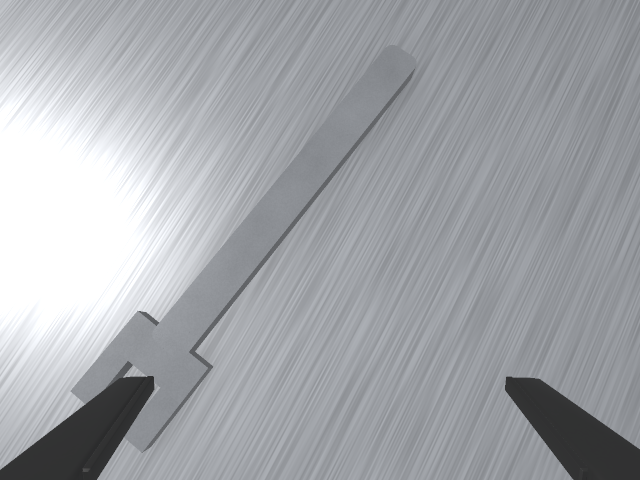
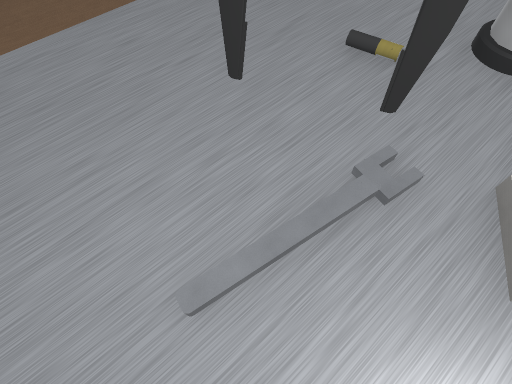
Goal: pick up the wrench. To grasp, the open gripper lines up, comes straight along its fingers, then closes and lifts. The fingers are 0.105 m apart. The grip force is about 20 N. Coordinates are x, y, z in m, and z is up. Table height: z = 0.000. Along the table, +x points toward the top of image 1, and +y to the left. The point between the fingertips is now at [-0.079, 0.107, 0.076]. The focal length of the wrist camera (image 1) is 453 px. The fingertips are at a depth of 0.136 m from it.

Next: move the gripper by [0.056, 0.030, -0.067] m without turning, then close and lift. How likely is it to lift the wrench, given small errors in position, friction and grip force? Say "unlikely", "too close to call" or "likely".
unlikely
